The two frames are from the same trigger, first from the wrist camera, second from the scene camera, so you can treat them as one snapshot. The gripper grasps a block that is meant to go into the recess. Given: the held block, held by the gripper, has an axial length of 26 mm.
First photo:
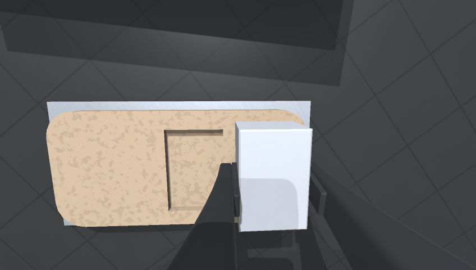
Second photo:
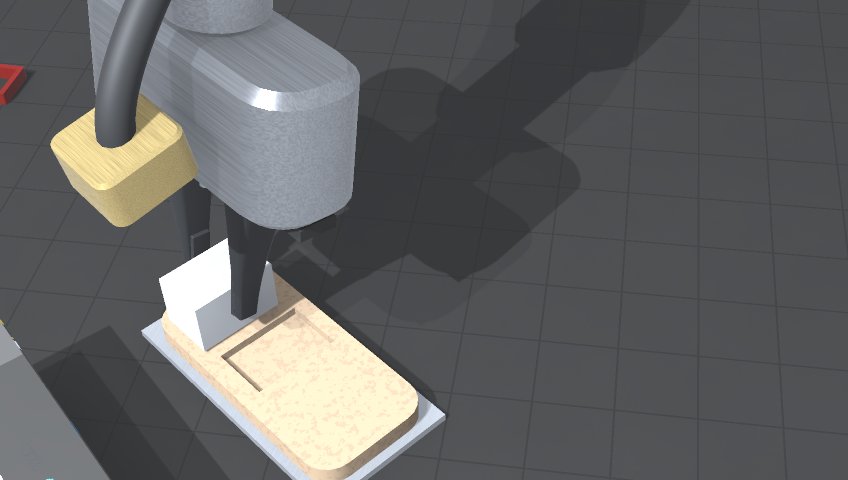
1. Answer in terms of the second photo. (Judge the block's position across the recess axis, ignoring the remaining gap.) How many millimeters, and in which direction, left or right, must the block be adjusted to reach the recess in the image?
19.4 mm, right
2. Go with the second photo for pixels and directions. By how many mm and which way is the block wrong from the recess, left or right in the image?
19.4 mm left
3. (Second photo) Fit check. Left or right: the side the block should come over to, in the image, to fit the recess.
Right
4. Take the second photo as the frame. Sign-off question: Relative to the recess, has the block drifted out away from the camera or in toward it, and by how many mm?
Out away from the camera, 26.5 mm
